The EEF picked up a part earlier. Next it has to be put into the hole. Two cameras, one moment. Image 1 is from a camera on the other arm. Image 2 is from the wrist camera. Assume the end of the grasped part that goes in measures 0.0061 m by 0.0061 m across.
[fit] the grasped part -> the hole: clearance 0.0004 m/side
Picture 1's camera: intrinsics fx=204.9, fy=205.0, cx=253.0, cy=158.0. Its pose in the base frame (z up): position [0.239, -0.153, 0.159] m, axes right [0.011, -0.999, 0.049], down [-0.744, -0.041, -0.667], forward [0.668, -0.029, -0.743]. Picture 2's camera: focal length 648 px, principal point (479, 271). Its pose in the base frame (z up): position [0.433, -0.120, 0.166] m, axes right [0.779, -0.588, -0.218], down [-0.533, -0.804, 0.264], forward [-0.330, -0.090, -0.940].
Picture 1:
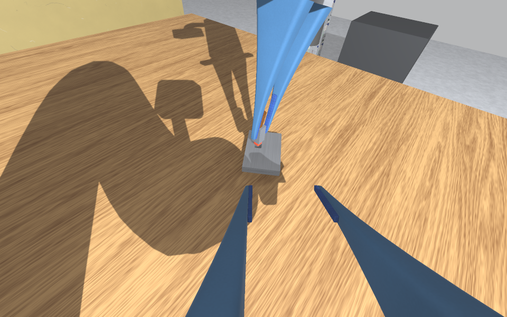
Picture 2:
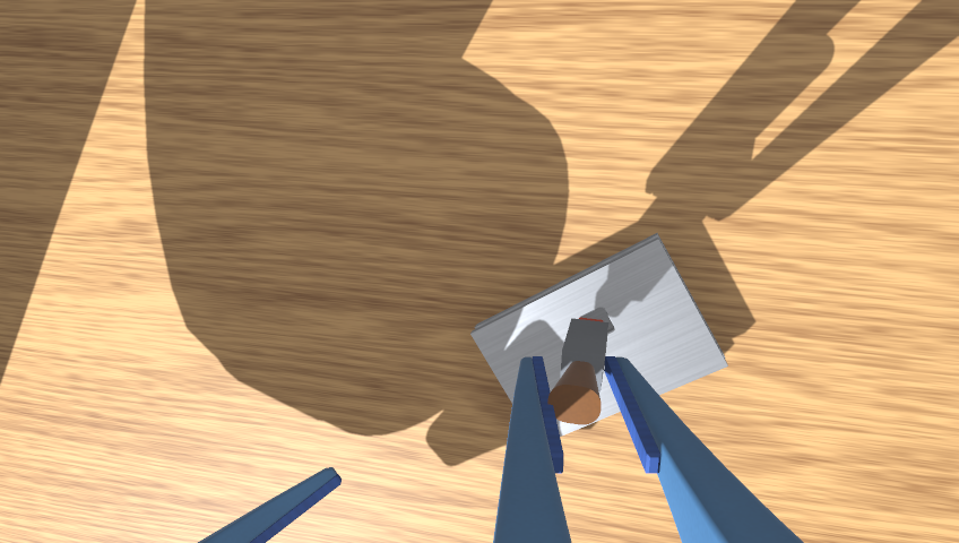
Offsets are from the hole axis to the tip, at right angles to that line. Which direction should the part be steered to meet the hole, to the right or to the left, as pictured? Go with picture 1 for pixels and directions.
It should be steered to the right.
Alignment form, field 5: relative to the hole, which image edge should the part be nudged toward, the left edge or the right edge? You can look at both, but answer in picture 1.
Right edge
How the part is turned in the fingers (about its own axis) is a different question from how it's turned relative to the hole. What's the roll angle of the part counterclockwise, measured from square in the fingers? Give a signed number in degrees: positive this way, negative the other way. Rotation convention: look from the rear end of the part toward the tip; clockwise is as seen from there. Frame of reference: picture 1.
-2
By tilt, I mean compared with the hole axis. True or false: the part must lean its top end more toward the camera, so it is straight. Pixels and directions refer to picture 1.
False
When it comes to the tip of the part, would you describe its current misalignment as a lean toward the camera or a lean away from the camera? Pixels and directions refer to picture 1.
Away
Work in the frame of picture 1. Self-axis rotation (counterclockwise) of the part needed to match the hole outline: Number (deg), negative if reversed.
33
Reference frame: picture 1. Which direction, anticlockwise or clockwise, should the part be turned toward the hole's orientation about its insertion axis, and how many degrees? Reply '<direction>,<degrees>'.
anticlockwise,33
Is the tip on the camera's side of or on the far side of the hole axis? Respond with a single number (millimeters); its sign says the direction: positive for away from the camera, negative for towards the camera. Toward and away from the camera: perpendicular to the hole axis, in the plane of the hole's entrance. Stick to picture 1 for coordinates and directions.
-1
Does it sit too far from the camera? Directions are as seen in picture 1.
No.
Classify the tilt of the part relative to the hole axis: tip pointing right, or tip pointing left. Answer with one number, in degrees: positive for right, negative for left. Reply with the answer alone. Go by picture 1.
-1
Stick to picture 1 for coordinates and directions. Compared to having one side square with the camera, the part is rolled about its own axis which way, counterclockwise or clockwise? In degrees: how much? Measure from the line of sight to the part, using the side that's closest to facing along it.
Can't tell exactly from this view: somewhere between 60° clockwise and 3° clockwise. I'd look again from closer, or from another side.
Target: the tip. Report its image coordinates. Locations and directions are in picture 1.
(257, 143)
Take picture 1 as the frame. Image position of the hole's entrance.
(258, 145)
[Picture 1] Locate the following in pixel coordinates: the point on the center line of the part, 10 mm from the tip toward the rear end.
(258, 136)
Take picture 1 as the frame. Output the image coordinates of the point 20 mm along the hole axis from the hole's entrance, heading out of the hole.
(259, 130)
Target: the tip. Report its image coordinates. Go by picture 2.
(590, 329)
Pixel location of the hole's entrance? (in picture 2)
(597, 323)
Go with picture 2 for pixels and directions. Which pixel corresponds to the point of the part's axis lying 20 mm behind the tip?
(582, 363)
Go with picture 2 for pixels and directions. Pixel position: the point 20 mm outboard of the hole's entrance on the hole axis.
(592, 353)
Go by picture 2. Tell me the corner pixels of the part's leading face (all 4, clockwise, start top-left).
(578, 316), (603, 319), (601, 342), (577, 339)
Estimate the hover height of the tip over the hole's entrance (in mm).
4
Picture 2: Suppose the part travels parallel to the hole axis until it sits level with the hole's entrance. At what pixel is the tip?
(591, 323)
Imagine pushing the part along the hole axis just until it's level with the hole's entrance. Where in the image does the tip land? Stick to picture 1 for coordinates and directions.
(257, 146)
